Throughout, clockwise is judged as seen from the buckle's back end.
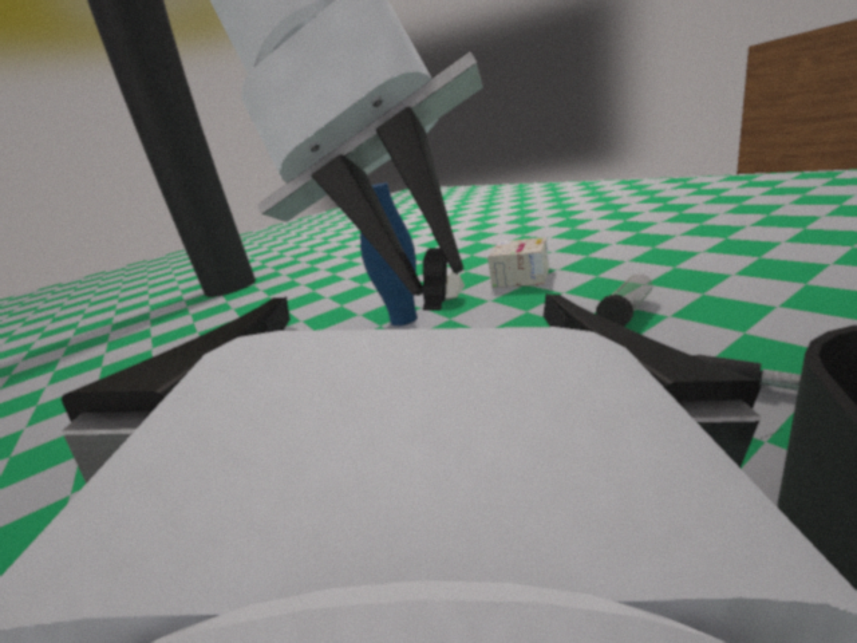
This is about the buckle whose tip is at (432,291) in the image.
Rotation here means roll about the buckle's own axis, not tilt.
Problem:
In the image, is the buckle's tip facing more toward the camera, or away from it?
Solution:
toward
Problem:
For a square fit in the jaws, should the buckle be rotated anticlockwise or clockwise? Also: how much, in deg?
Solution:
clockwise, 31.2 degrees
